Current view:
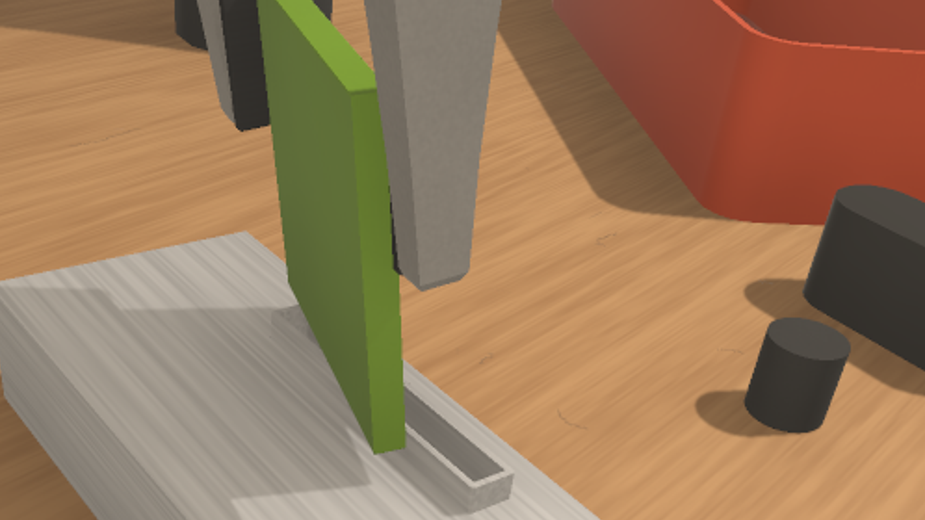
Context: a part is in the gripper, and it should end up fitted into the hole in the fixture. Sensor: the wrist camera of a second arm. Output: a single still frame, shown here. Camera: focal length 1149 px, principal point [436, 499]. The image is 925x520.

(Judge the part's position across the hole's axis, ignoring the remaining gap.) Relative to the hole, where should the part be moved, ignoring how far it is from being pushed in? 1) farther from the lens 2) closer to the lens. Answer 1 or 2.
2
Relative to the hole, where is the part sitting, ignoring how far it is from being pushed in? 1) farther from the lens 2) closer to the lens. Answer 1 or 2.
1
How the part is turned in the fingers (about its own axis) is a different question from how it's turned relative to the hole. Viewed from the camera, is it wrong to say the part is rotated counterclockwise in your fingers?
Yes
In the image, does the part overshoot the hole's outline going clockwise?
Yes.
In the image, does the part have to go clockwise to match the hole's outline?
No.
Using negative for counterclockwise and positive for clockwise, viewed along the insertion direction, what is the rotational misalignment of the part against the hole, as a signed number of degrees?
+18°
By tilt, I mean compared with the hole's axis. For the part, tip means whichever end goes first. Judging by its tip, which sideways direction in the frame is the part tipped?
Right
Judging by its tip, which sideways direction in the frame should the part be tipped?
Left
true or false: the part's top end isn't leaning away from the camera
true
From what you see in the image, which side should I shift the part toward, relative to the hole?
The right
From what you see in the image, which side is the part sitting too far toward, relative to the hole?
The left
